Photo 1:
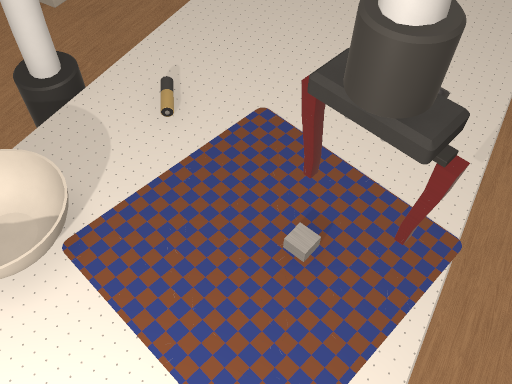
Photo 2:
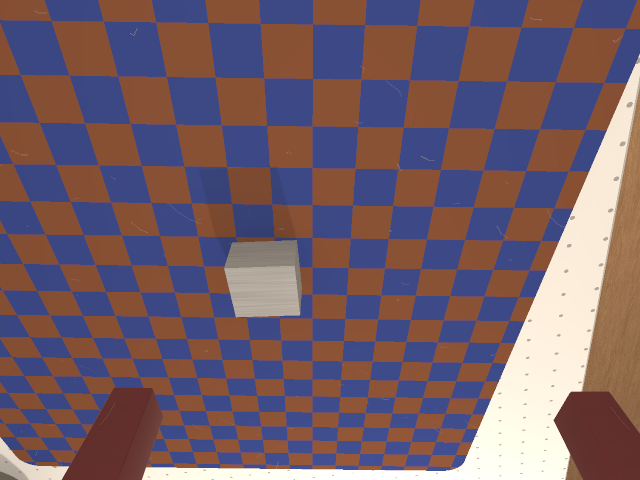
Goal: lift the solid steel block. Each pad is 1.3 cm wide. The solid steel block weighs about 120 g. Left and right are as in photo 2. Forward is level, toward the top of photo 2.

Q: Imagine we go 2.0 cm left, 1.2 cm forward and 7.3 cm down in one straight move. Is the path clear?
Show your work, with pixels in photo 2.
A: Path of the gripper's tip: [359, 405] to [295, 212]
Height above the table: 8.8 cm to 1.5 cm
Nothing is in the way.
Answer: Yes.
